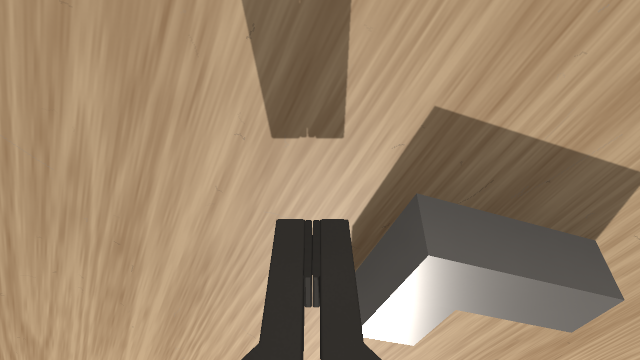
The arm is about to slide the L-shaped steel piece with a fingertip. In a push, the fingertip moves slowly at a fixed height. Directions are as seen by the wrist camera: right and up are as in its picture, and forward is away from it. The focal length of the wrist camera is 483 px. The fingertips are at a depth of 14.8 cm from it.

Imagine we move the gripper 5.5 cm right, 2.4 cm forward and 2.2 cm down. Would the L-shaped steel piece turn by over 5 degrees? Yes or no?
No

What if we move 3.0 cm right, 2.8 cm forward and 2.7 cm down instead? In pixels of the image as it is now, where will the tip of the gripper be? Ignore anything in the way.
(396, 302)

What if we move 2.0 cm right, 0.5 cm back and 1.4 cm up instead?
(380, 193)

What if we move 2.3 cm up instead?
(312, 162)
